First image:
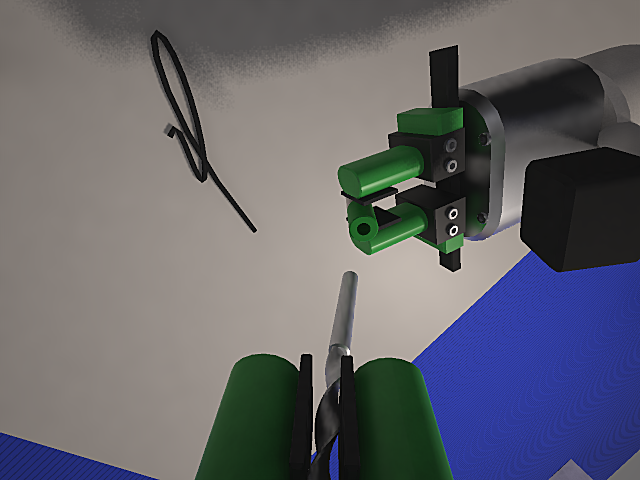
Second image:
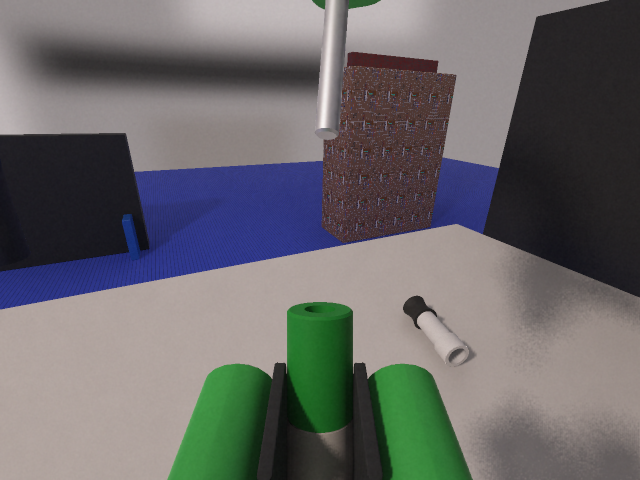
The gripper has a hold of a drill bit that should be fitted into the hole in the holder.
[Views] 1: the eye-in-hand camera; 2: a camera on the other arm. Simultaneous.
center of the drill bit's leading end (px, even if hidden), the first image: (350, 276)
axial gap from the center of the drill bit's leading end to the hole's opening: 2.99 cm

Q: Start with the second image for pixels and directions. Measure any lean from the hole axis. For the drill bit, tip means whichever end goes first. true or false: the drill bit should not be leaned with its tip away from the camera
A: false

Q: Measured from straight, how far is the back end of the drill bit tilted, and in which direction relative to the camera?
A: 7°, away from the camera
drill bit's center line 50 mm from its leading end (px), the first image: (321, 467)
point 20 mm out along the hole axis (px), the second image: (320, 185)

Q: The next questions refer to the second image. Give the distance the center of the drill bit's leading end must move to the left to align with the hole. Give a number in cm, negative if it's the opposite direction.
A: +0.11

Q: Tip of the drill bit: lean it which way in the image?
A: Right
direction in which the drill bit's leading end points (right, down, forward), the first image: [0.17, -0.43, 0.89]

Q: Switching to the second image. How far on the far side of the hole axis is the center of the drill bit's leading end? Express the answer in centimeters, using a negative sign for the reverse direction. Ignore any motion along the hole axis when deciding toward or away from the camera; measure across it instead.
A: +0.62
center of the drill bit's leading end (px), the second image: (326, 135)
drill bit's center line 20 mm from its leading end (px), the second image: (334, 32)
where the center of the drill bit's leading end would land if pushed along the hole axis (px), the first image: (346, 229)
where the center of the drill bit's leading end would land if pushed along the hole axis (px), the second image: (326, 300)
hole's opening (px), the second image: (320, 308)
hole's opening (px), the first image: (363, 229)

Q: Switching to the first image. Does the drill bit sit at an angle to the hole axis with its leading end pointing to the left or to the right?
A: right

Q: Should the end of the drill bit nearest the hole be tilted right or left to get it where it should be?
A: left
